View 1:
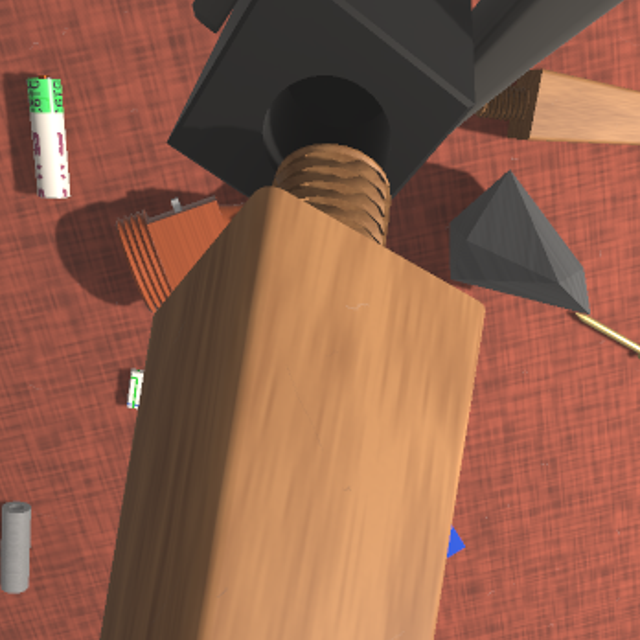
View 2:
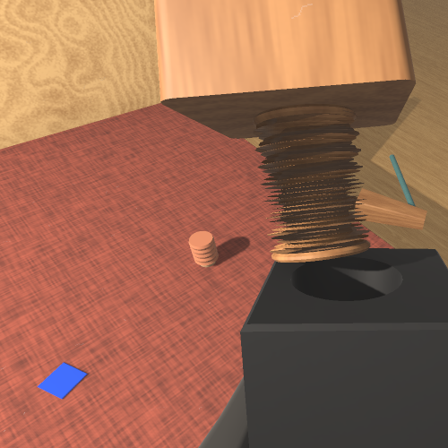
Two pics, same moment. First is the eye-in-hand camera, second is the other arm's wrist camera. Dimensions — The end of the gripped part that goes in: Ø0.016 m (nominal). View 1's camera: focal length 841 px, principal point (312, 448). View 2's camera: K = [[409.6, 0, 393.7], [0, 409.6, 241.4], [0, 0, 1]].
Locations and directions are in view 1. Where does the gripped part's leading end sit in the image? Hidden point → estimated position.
(332, 188)

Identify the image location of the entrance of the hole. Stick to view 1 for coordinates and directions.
(326, 140)

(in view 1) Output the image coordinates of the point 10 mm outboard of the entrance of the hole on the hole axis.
(317, 179)

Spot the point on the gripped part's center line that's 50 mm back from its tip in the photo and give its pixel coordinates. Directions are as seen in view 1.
(276, 534)

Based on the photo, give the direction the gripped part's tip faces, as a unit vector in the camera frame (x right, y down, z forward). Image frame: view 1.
[0.13, -0.87, 0.48]

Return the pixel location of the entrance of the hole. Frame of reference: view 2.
(347, 276)

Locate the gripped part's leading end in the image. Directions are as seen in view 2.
(322, 253)

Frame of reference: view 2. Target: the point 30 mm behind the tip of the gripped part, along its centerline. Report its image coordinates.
(297, 56)

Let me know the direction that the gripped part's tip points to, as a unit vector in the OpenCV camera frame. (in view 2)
[0.10, 0.99, 0.11]

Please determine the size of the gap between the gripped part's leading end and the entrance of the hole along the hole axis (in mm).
2.1 mm

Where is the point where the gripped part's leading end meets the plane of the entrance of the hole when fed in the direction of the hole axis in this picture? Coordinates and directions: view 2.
(322, 266)

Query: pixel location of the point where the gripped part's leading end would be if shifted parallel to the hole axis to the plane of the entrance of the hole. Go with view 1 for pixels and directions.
(333, 180)

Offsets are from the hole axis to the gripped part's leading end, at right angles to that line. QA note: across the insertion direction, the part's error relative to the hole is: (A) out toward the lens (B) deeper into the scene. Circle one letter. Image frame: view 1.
B

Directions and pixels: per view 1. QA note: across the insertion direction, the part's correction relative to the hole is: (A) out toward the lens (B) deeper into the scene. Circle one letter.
A

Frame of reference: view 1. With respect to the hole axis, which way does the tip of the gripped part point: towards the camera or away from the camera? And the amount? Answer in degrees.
towards, 14°

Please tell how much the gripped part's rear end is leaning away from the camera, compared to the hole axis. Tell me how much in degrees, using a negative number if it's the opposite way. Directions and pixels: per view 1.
14
